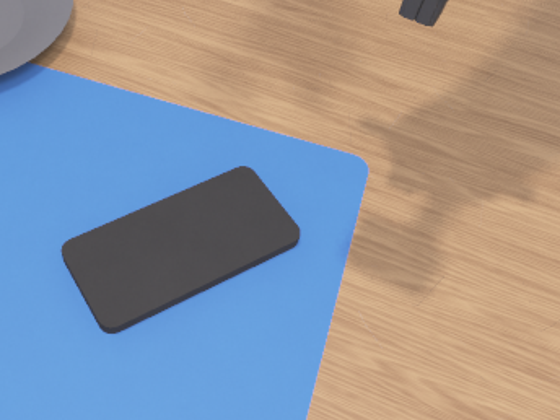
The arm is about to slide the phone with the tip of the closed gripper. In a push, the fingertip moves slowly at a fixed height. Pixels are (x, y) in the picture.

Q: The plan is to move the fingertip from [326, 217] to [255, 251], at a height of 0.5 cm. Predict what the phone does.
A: It slides, and turns clockwise by about 10° (seen from above).
